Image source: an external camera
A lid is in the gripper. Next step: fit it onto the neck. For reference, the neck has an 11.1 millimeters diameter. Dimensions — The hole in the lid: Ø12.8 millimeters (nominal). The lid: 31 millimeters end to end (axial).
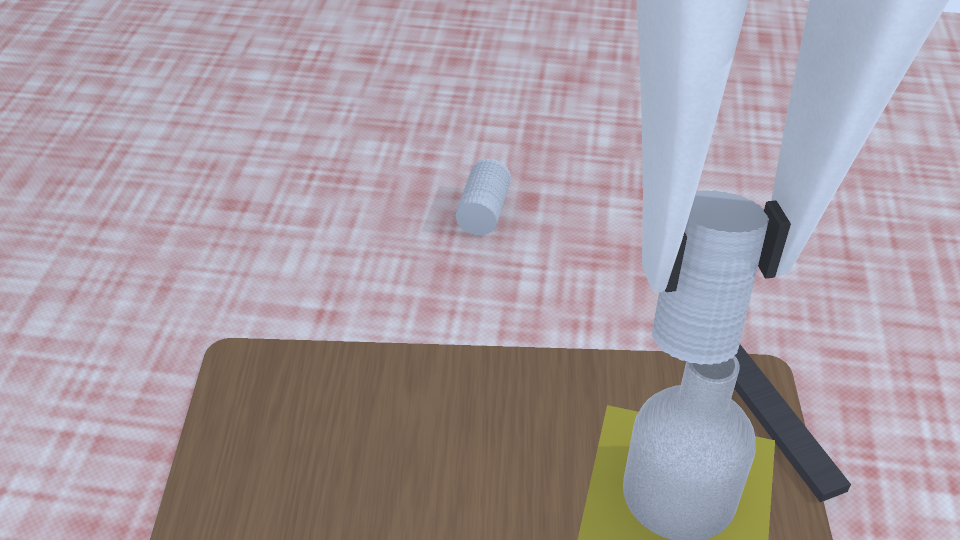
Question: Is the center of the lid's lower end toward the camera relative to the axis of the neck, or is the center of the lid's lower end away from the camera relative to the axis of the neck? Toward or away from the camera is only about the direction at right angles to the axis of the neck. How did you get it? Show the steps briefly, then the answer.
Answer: Lower end at (694, 339), neck at (713, 362)
Gap along the axis ≈ 4.7 mm
Pushed straight on, it lands at (691, 354)
Its miss has a component of 3.0 px away from the camera
Scale that way ≈ 3.45 px/mm
Offset = 3.0 / 3.45 = 0.9 mm
Final answer: Away

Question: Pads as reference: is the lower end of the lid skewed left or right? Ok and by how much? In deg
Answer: 6° left

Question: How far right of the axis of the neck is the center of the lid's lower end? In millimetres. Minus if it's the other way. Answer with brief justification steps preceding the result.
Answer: Lower end at (694, 339), neck at (713, 362)
Gap along the axis ≈ 4.7 mm
Pushed straight on, it lands at (691, 354)
Its miss has a component of 23.3 px left
Scale that way ≈ 4.8 px/mm
Offset = 23.3 / 4.8 = 4.9 mm
Final answer: -4.9

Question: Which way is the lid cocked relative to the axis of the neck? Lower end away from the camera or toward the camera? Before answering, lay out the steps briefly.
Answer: Lower end at (694, 339)
30 mm back along its center line: (721, 213)
If it were straight, that would be at (719, 234)
The difference has a component of 24.8 px away from the camera
At about 3.34 px/mm, that's 24.8 / 3.34 = 7.4 mm
Its rear end leans asin(7.4 / 30) = 14° that way, so its lower end points toward the camera
Final answer: Toward
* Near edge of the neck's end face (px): (708, 381)
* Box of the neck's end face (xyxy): [687, 343, 739, 382]
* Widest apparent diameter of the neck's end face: 54 px
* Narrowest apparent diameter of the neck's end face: 38 px
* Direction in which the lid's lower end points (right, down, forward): [-0.07, 0.86, 0.50]
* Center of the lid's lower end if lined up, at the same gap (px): (717, 348)
